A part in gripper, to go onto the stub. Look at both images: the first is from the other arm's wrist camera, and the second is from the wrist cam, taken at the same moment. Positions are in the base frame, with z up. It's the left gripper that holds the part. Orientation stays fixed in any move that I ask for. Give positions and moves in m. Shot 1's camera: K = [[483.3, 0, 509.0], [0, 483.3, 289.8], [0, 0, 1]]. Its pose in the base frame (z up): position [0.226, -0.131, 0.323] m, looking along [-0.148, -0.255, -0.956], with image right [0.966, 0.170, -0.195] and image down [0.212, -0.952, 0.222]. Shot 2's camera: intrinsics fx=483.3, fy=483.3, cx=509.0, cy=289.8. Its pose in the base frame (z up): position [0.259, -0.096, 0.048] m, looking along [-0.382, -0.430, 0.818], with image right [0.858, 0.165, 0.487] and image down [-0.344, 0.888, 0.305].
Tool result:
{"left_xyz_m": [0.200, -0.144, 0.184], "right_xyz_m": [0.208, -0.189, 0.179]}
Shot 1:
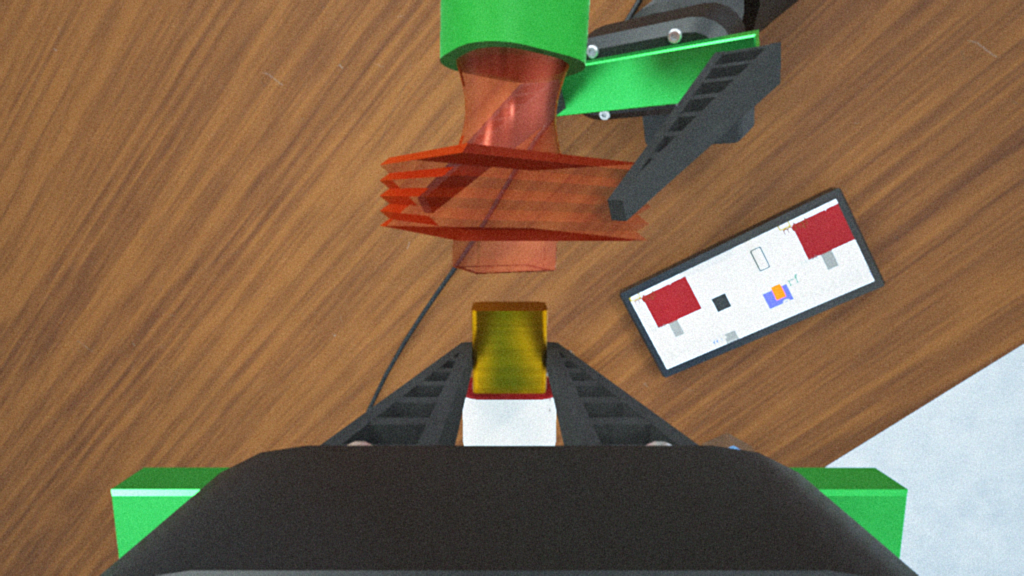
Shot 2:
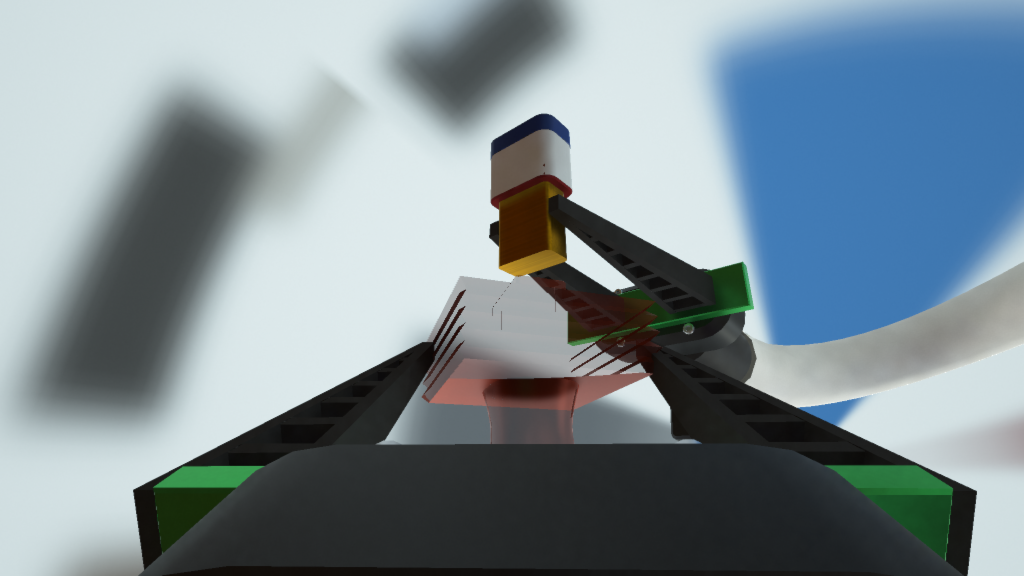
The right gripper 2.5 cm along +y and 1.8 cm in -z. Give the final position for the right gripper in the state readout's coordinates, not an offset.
[0.208, -0.164, 0.161]
